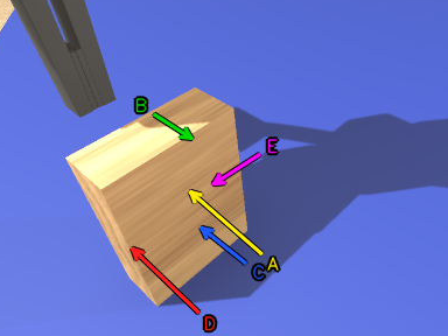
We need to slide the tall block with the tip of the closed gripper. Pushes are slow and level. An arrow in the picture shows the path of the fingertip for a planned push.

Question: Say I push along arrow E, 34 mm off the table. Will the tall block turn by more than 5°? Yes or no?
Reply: No
